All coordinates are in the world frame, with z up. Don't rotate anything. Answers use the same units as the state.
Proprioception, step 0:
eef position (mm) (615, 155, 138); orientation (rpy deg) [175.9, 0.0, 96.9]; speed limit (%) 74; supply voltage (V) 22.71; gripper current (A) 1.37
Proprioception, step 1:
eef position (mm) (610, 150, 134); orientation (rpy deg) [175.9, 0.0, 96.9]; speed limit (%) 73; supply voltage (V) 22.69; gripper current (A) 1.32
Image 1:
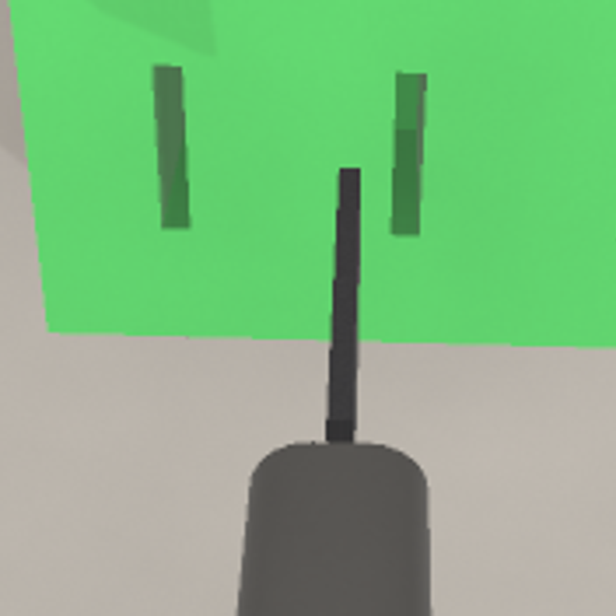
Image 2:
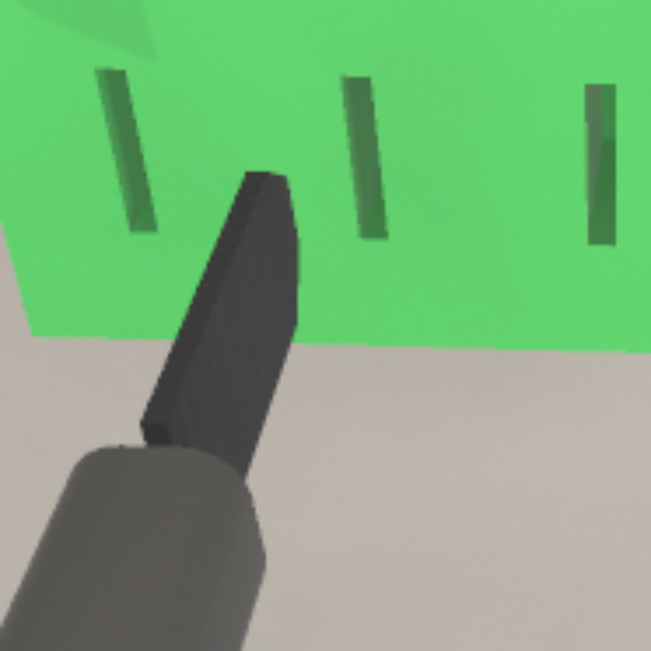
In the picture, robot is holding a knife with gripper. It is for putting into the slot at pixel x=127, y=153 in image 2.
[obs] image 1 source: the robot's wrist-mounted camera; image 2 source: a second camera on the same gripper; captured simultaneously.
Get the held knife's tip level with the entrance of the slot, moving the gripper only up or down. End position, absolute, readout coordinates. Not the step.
(610, 150, 122)
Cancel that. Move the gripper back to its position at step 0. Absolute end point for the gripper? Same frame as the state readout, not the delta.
(615, 155, 138)
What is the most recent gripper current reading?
1.32 A
